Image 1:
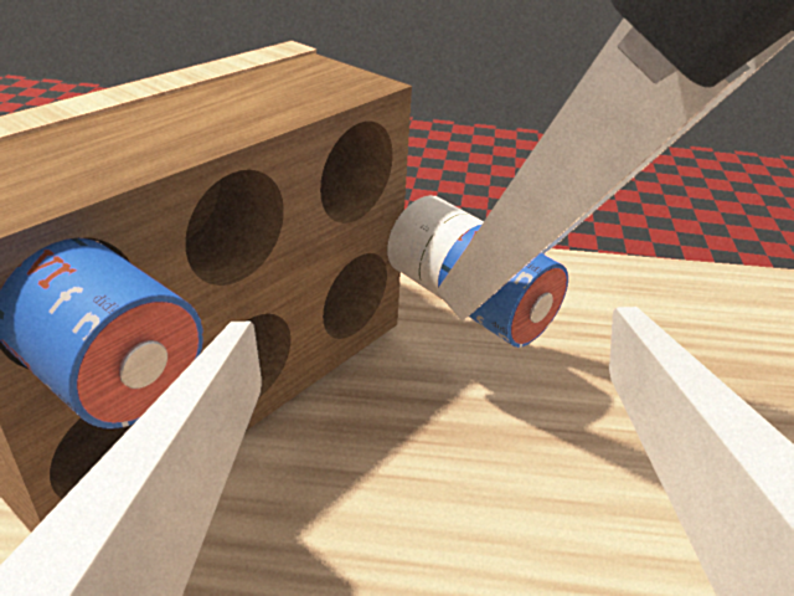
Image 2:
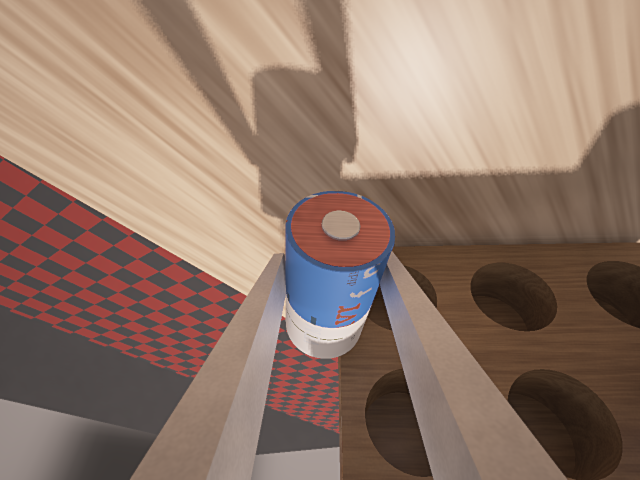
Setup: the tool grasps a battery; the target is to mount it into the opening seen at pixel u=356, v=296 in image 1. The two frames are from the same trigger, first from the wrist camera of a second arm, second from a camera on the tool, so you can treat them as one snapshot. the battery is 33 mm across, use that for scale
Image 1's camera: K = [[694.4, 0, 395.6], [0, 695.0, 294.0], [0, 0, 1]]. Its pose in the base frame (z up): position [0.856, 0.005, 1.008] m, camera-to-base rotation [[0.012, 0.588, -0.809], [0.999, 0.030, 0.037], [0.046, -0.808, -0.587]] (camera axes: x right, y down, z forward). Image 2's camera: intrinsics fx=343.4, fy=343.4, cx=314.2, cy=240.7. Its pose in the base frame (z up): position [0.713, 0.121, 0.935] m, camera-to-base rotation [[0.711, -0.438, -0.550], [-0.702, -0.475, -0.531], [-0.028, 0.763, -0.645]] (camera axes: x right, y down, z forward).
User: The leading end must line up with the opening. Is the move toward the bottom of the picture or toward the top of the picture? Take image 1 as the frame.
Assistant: Down
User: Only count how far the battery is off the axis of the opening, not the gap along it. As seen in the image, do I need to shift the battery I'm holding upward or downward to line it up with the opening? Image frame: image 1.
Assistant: downward
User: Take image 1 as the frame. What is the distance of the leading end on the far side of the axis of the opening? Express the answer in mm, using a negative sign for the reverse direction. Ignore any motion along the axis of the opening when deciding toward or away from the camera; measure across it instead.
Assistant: 16.1
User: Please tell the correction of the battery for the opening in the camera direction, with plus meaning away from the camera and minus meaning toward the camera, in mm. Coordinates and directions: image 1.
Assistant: -16.1 mm
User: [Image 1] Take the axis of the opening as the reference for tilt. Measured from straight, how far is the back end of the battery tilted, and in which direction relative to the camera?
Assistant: 5°, toward the camera
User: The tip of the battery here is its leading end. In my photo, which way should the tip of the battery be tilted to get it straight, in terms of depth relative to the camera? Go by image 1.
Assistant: Toward the camera
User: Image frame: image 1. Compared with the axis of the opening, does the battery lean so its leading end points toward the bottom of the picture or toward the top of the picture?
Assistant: Up
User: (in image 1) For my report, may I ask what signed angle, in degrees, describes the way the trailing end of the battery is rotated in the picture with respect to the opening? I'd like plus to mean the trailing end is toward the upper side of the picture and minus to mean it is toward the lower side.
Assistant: -5°
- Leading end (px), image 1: x=417, y=234
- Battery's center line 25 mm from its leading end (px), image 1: x=463, y=261
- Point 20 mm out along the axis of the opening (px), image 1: x=396, y=319
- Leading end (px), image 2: x=323, y=321
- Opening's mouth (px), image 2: x=396, y=295
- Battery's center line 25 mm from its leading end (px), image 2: x=329, y=290
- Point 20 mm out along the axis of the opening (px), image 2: x=402, y=270
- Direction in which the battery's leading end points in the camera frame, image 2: [-0.06, 0.65, 0.76]
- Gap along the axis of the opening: 2.0 mm
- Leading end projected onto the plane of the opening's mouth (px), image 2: x=323, y=323
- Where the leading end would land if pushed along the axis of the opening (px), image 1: x=413, y=232
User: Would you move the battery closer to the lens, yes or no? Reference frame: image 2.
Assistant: No
